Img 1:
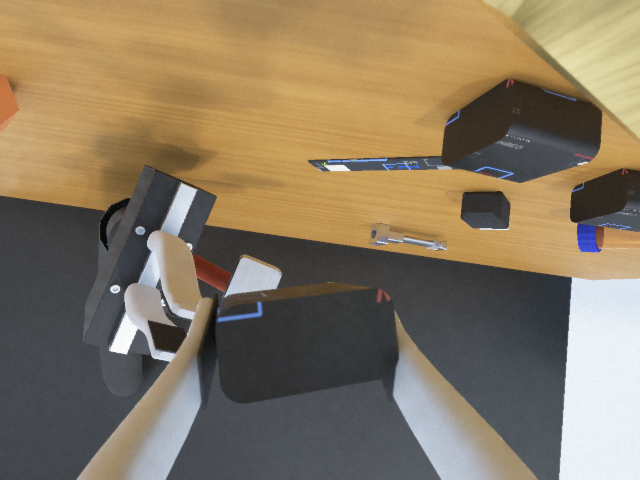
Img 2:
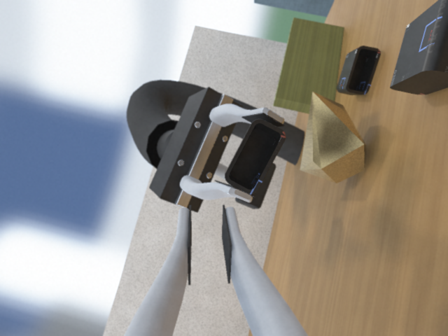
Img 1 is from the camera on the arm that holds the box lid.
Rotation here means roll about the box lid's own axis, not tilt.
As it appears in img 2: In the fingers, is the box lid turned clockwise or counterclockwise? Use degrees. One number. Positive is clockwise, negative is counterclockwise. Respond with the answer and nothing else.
5
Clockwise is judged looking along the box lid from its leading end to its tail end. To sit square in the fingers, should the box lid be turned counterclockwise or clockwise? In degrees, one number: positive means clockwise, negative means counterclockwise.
-5
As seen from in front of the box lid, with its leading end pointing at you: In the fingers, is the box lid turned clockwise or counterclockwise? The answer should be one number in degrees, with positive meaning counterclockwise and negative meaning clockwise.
-5
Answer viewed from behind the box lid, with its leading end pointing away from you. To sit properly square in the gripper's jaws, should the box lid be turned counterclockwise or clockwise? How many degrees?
Clockwise, 5°
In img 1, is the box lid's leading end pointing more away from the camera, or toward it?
Away
